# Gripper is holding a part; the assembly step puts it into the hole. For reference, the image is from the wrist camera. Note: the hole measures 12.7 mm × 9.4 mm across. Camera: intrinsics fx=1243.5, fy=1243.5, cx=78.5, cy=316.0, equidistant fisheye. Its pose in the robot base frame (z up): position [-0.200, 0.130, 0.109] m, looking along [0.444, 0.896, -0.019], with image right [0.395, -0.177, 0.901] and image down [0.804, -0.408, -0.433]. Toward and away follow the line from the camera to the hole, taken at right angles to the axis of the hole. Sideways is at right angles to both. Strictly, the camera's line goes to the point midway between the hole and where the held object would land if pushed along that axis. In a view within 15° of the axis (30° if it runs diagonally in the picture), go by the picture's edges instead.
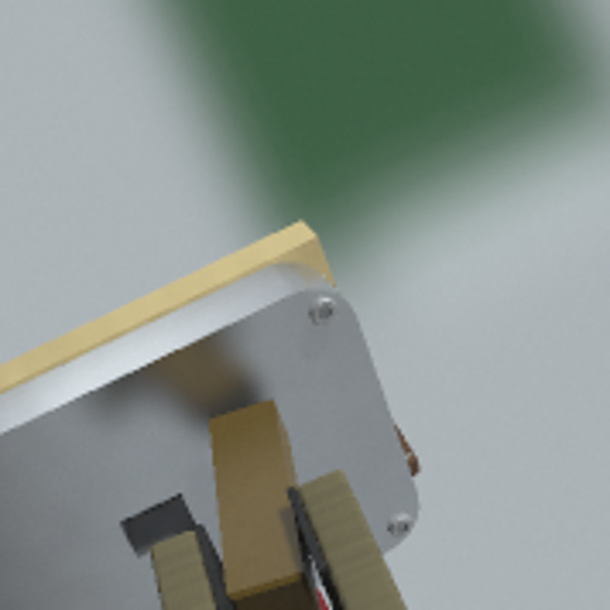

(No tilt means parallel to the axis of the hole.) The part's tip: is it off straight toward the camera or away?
Toward, by 2°.
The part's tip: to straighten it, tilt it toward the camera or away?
Away, by 2°.
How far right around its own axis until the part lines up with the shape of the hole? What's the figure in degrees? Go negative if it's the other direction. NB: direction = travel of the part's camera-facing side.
0
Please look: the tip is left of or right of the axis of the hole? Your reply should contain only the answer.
right
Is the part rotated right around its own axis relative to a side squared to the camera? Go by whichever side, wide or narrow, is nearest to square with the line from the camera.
no
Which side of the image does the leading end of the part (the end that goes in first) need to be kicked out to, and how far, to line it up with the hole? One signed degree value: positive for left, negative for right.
14°
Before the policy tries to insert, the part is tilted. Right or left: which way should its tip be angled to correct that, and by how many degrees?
Left, 14 degrees
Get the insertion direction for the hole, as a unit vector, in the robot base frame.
[0.00, 1.00, 0.00]
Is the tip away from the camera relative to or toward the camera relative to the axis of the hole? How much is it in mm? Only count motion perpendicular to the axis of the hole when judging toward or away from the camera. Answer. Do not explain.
13.3 mm toward
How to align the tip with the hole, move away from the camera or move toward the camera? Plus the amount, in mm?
13.3 mm away
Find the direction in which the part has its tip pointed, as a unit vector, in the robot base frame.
[-0.05, 0.97, 0.23]
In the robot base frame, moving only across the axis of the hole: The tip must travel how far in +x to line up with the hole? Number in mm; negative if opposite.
+13.9
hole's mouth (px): [159, 525]
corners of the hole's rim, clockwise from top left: [118, 522], [180, 492], [198, 529], [137, 558]
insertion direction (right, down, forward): [-0.18, -0.41, 0.90]
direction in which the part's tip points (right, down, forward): [0.02, -0.53, 0.85]
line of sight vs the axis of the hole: 37°
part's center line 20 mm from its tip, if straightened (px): [283, 483]
